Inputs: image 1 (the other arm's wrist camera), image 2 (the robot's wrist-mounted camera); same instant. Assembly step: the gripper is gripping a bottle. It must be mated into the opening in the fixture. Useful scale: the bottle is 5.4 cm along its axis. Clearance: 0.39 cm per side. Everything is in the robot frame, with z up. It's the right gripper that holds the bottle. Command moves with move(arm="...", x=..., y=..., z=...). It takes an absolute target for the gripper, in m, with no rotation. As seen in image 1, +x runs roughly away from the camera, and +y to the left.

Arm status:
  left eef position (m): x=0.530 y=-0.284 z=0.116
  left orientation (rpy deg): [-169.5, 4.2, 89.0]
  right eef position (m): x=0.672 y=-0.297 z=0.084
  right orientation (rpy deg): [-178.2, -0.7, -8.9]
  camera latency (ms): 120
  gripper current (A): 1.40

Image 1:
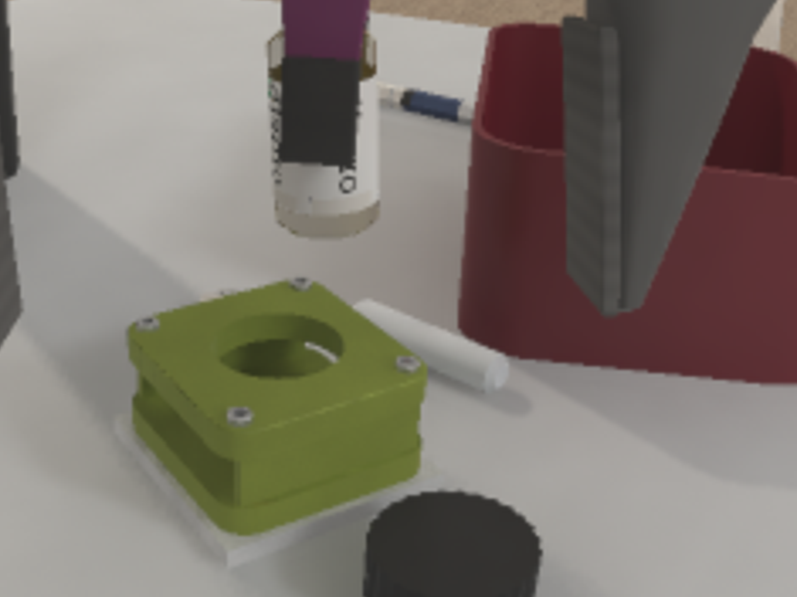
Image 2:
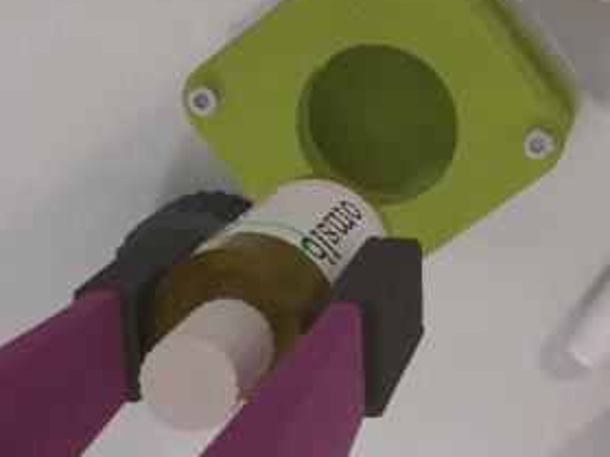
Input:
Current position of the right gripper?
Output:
x=0.672 y=-0.297 z=0.084
